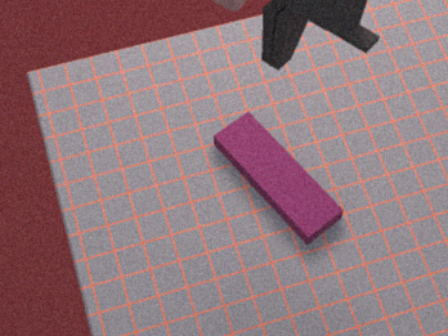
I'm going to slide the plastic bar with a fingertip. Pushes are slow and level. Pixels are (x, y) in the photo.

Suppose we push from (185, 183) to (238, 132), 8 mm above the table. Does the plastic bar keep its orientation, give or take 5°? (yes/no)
no
